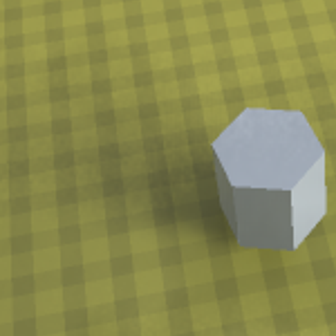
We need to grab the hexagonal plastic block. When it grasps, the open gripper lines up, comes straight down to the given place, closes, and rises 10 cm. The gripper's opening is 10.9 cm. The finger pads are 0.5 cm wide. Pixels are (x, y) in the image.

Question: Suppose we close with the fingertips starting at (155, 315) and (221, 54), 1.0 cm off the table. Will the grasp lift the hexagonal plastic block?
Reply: No.
